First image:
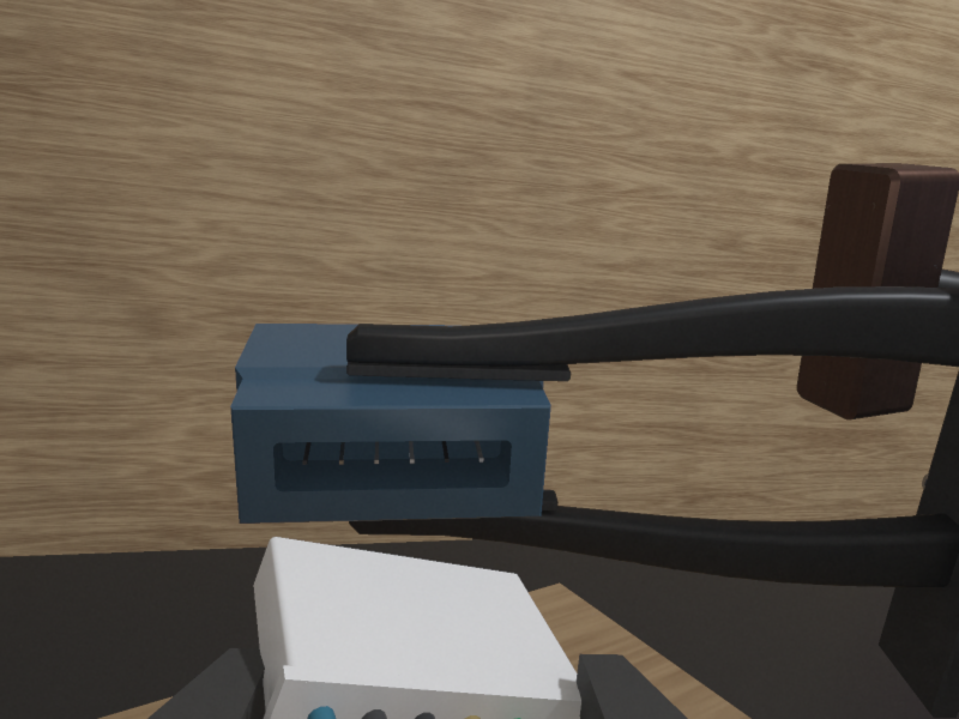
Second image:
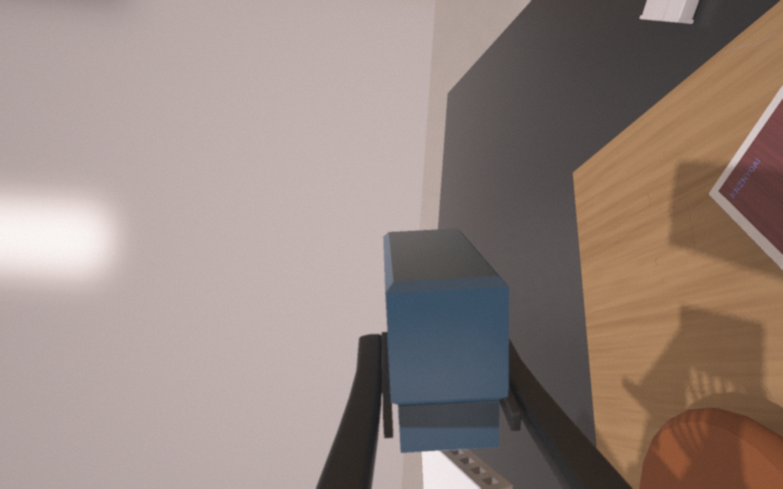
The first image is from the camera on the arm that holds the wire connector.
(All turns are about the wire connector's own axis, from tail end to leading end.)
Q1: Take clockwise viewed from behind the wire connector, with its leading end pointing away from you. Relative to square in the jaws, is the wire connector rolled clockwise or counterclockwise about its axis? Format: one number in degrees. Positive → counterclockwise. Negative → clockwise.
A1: -19.4
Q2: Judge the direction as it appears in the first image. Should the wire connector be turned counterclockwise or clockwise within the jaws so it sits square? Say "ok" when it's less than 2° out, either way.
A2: Counterclockwise
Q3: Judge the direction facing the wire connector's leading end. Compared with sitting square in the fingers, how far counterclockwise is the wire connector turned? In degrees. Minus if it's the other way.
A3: 19.4
